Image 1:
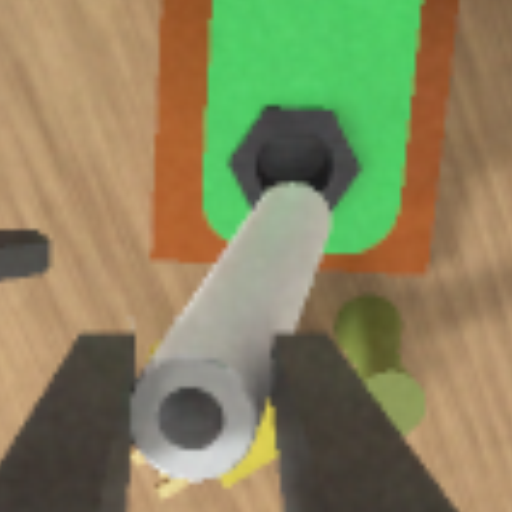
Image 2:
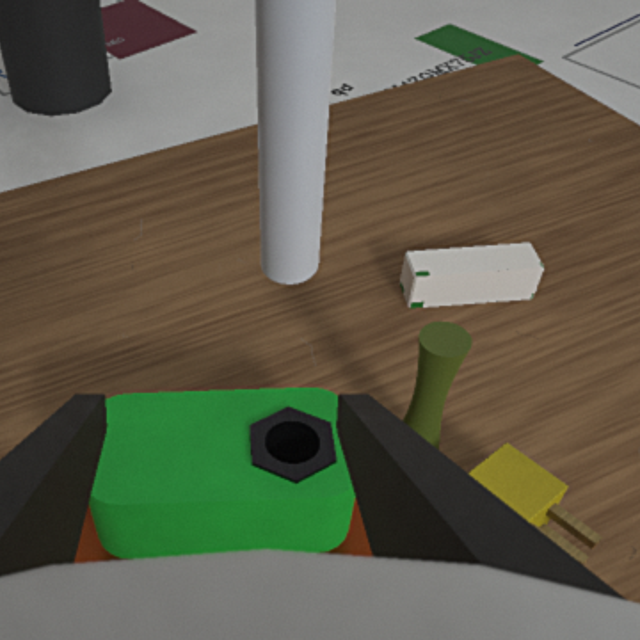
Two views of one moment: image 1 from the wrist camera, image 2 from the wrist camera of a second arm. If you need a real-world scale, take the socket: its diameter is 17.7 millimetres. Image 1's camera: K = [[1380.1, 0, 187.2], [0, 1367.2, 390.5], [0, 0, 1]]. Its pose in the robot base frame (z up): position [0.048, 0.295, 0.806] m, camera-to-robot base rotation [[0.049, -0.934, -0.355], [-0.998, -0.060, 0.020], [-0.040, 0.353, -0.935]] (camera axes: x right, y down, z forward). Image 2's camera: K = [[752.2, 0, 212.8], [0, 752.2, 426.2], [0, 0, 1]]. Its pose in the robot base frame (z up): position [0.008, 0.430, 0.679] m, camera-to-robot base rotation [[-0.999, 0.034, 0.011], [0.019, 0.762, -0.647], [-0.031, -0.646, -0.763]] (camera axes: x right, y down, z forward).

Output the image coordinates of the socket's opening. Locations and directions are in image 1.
(294, 166)
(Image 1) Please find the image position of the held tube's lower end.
(292, 221)
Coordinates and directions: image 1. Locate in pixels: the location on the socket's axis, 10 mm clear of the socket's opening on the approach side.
(295, 175)
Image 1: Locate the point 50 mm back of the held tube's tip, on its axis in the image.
(258, 286)
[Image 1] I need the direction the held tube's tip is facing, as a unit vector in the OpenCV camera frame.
[0.17, -0.30, 0.94]
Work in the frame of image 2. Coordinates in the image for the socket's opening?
(292, 441)
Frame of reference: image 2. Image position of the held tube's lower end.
(289, 262)
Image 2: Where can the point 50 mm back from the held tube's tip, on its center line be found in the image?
(293, 67)
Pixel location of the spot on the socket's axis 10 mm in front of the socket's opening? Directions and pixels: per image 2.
(293, 421)
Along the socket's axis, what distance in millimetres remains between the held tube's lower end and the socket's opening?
72.5 mm
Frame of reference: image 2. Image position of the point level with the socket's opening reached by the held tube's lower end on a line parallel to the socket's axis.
(278, 450)
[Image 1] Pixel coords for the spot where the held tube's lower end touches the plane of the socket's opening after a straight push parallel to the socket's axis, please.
(282, 146)
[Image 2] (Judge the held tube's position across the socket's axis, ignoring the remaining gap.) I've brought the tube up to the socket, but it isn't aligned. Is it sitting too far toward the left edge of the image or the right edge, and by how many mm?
The left edge, 4.1 mm
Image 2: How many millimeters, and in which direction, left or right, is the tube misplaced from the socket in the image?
4.1 mm, left
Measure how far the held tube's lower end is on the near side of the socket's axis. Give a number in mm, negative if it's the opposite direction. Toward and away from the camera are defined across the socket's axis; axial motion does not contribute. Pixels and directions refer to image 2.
+3.7
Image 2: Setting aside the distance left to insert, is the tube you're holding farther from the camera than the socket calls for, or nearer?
Nearer
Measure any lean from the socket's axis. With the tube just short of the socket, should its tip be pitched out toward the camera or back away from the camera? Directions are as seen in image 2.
Out toward the camera
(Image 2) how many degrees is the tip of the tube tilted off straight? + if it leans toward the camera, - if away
-8°
